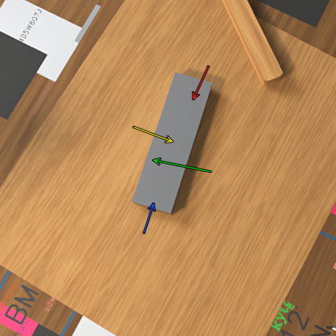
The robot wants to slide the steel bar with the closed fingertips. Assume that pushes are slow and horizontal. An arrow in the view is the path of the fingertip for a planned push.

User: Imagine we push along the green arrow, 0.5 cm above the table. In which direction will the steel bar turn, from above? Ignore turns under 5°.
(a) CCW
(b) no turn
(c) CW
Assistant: c
